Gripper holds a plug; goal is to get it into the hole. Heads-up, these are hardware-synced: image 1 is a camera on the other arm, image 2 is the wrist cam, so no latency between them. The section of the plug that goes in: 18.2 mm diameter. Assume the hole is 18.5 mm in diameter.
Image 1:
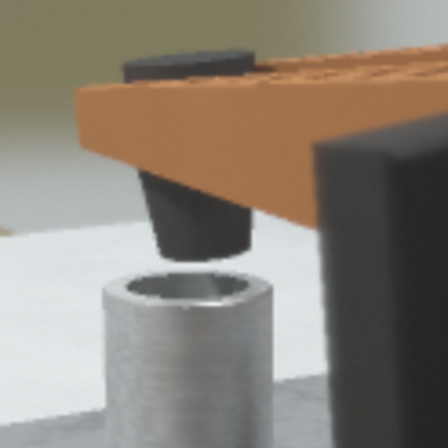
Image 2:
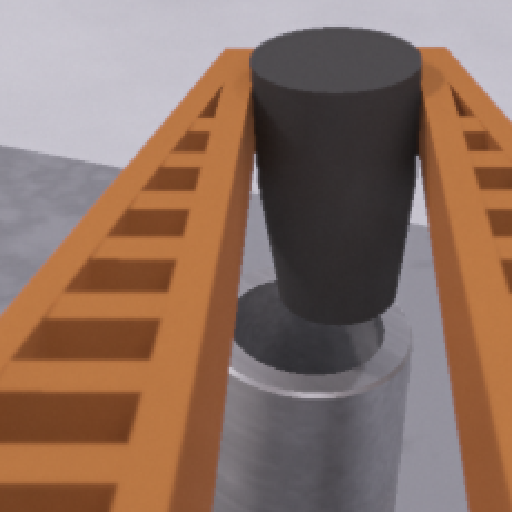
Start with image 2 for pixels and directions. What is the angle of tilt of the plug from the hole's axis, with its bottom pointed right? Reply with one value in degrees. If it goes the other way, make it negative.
5.3
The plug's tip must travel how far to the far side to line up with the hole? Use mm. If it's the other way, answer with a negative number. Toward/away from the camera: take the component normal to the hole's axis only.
0.0
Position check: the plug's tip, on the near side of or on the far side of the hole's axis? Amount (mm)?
0.0 mm
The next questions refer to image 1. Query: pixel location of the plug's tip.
(204, 250)
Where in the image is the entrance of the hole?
(187, 285)
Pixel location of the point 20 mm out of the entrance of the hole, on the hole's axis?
(185, 150)
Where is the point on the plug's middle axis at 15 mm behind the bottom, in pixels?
(196, 151)
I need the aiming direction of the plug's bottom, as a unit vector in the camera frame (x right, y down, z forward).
[0.10, 0.98, 0.19]
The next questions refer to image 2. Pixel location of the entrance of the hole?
(306, 323)
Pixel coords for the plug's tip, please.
(337, 290)
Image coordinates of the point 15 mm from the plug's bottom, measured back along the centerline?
(336, 171)
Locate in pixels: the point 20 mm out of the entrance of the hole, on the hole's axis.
(320, 167)
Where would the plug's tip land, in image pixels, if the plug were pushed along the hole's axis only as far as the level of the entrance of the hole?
(334, 327)
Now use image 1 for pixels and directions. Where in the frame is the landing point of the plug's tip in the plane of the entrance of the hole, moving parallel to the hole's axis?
(205, 282)
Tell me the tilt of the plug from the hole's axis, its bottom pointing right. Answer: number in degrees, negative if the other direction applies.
4.1
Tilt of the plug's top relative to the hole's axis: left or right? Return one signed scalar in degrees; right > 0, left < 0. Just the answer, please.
-4.1
